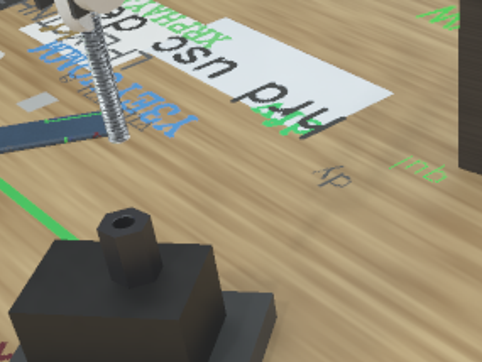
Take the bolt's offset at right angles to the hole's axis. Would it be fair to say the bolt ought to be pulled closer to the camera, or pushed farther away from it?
pushed
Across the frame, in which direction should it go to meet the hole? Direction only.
left
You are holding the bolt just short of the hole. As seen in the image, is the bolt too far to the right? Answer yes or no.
Yes
